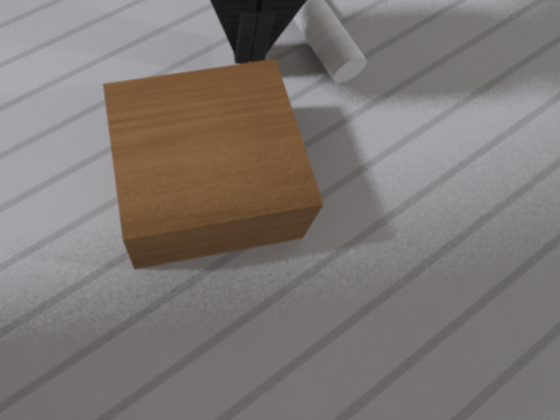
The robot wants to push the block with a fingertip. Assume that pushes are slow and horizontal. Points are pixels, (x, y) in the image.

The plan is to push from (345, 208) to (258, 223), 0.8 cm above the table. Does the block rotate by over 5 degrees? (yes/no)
yes
